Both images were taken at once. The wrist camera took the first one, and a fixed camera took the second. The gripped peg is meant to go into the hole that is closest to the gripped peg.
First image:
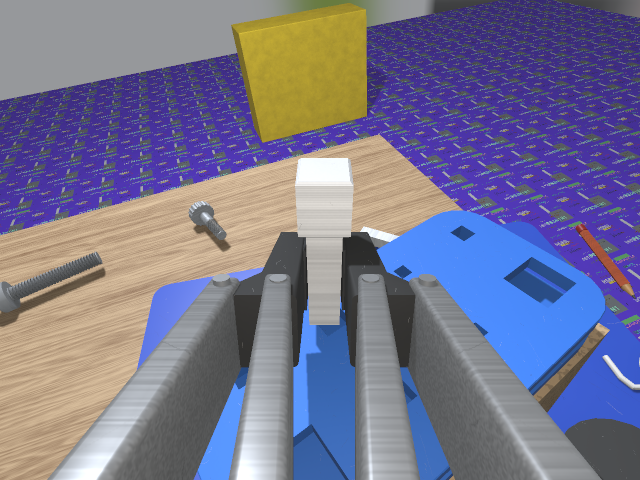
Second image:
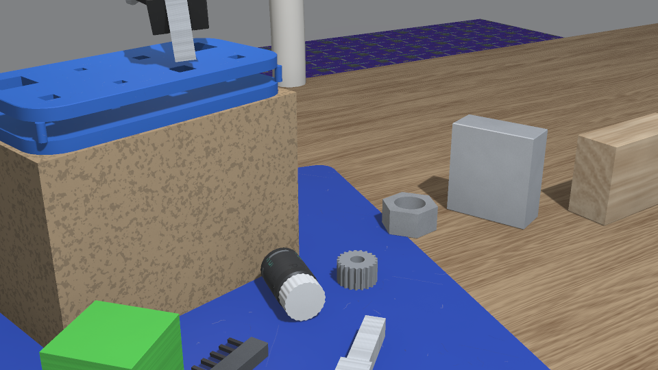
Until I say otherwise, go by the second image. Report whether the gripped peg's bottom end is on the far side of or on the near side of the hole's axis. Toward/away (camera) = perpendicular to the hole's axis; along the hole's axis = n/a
far side

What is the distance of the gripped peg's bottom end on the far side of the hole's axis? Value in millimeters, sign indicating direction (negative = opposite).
1.8

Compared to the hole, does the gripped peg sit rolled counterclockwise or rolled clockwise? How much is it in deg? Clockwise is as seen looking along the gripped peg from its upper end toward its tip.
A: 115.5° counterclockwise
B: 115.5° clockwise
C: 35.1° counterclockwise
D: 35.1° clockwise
D

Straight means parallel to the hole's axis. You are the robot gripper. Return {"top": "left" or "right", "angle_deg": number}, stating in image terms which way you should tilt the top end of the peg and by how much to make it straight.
{"top": "right", "angle_deg": 4.8}

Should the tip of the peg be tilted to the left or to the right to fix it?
The tip should be tilted to the left.

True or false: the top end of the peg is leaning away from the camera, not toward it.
False

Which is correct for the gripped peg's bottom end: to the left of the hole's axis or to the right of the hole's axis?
right

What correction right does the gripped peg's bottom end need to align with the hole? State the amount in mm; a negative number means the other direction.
-2.5

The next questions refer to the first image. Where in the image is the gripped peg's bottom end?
(324, 313)

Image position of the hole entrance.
(331, 318)

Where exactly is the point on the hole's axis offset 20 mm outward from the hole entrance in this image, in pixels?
(327, 288)

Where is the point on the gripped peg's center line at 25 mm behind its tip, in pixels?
(324, 270)

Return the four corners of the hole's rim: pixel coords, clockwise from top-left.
(311, 316), (334, 301), (351, 319), (327, 335)

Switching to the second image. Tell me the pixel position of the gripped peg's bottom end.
(185, 57)

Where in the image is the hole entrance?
(182, 68)

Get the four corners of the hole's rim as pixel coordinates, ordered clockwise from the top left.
(167, 68), (184, 65), (197, 68), (179, 72)

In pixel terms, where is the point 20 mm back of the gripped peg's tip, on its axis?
(180, 25)

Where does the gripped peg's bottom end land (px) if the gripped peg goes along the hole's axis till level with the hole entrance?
(186, 67)

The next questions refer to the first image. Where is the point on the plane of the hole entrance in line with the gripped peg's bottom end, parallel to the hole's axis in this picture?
(325, 321)

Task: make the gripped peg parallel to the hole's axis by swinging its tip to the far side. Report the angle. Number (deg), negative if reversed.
3.9

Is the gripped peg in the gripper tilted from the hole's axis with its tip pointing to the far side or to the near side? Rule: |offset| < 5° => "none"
none
